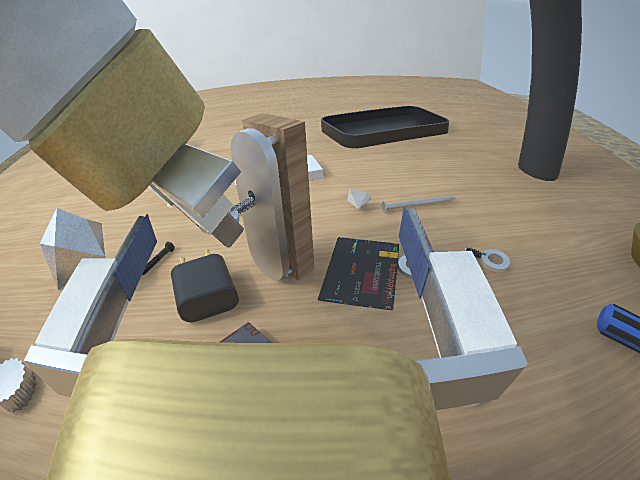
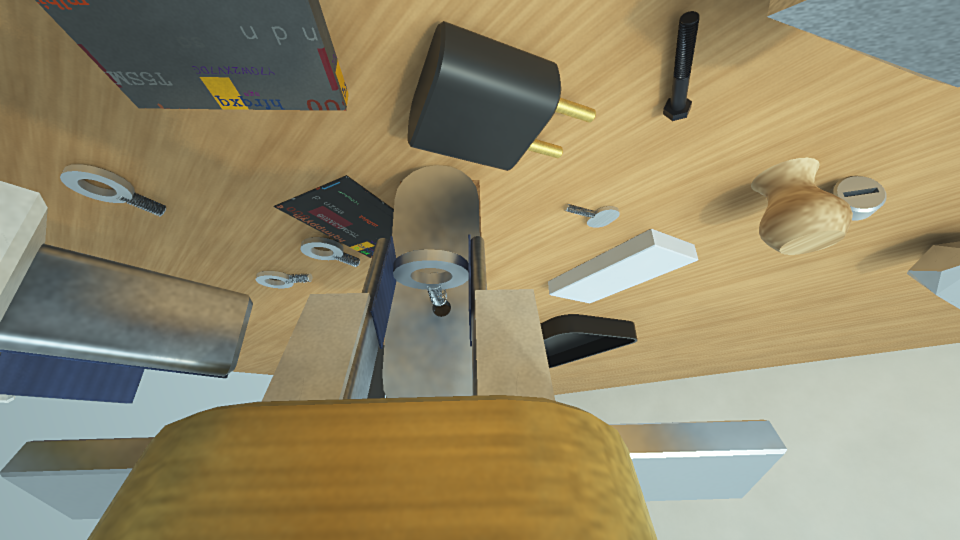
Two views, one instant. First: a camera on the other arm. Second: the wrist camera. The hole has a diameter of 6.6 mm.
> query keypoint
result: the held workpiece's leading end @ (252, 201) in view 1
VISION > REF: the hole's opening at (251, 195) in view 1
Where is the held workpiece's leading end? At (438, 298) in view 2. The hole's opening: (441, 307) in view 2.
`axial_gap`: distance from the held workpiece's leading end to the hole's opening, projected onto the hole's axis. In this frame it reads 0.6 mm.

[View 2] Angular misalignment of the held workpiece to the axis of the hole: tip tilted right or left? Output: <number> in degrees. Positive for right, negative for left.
0
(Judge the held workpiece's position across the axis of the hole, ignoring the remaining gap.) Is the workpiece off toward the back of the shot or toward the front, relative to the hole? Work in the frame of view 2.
Toward the back
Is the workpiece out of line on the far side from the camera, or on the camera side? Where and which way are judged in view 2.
On the far side from the camera, 3.5 mm.
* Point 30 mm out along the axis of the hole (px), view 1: (208, 218)
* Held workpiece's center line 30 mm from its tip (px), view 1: (209, 225)
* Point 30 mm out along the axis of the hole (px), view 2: (432, 274)
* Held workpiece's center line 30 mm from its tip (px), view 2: (429, 262)
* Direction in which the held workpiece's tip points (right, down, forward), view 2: [-0.01, 0.40, 0.92]
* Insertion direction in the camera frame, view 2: [-0.01, 0.40, 0.92]
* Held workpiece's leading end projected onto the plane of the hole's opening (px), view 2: (439, 298)
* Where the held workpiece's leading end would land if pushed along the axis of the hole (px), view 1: (253, 201)
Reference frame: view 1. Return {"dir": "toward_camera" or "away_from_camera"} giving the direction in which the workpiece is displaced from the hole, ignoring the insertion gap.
{"dir": "away_from_camera"}
